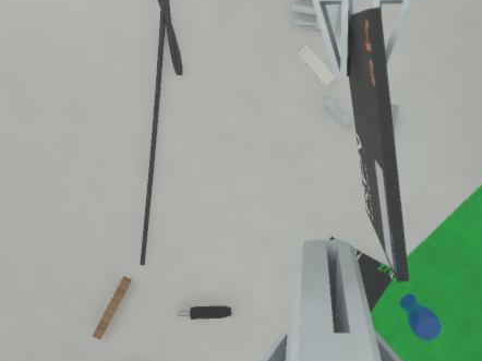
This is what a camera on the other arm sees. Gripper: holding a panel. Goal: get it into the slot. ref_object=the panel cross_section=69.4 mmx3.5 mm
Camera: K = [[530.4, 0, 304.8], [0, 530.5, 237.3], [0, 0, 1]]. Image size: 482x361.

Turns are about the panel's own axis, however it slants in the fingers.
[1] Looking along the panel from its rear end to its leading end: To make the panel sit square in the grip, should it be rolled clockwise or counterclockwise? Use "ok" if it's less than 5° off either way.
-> clockwise

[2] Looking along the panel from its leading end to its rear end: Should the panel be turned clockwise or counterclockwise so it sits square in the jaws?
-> counterclockwise

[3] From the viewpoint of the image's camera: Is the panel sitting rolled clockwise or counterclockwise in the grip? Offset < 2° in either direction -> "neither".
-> counterclockwise

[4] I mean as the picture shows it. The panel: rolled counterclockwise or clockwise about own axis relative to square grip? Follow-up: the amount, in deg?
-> 12° counterclockwise
